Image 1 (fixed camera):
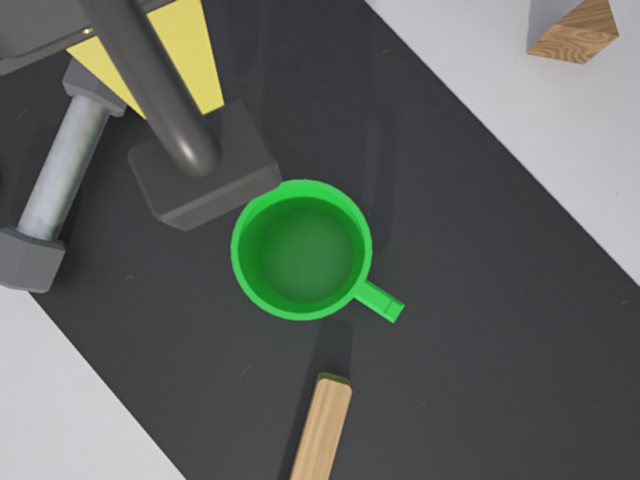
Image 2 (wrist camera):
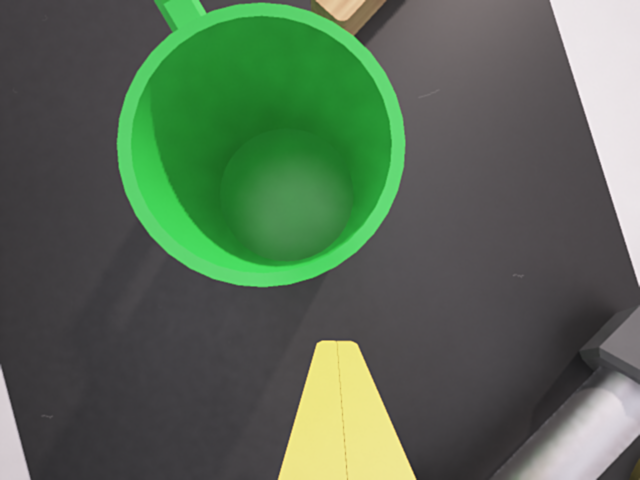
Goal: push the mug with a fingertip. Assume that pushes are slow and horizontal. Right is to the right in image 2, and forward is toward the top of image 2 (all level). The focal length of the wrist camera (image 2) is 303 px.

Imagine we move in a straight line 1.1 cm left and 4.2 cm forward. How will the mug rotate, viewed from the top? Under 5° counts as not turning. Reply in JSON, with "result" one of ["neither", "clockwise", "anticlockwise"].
{"result": "neither"}

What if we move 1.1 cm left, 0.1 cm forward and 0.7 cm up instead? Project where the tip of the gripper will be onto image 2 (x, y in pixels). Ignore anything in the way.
(307, 348)

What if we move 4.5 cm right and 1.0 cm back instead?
(451, 370)
